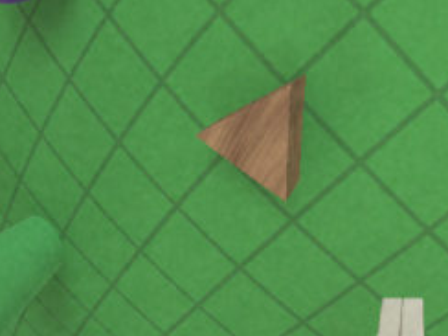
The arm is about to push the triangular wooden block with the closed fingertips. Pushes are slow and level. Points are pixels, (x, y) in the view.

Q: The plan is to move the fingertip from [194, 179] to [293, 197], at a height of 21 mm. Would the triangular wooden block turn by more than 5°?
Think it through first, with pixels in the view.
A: In the view, it goes mostly right.
The center of mass is at [264, 133]. Projected to the push's height, it's at [258, 139].
The push's line passes below the center of mass.
Pushing right, below the center of mass, turns it counterclockwise.
Answer: Yes.
